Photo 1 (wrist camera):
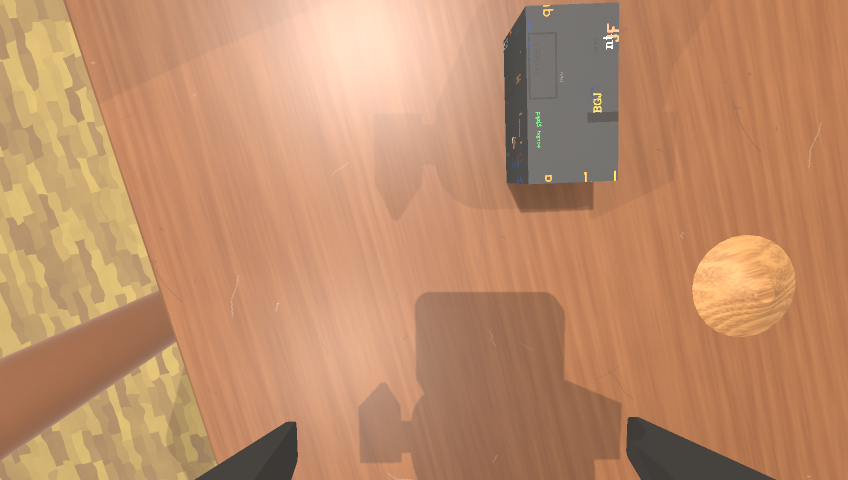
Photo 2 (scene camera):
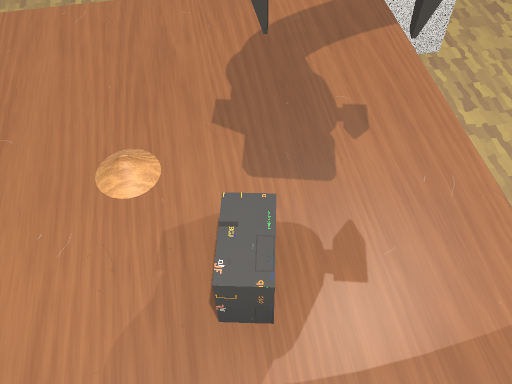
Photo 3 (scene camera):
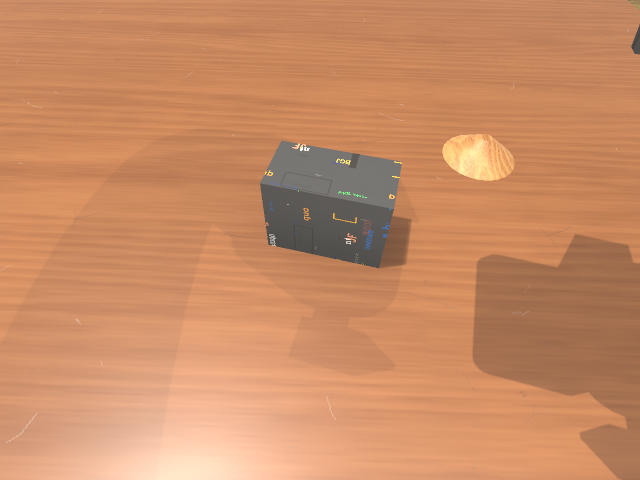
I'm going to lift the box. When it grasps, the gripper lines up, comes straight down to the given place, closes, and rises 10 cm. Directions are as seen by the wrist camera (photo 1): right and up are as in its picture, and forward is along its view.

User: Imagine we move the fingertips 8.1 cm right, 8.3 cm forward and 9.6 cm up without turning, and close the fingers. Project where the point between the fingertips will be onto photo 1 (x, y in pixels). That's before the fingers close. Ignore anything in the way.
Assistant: (650, 115)

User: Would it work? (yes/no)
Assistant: no

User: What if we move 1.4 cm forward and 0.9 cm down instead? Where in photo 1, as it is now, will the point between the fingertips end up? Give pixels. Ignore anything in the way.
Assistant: (458, 452)

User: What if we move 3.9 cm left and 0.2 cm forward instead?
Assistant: (300, 434)

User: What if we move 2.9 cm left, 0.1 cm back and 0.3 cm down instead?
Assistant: (339, 450)

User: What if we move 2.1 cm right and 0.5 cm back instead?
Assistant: (558, 446)

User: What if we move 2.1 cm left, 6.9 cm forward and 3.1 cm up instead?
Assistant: (391, 283)

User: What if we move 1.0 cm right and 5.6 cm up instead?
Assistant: (503, 202)

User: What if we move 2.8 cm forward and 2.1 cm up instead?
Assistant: (454, 326)
